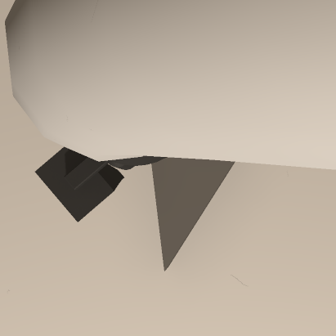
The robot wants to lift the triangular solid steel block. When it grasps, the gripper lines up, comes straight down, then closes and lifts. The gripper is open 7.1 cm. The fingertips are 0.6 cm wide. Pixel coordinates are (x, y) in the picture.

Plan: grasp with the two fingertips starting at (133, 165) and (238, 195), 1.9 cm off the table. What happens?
It's held firmly, and lifts cleanly.
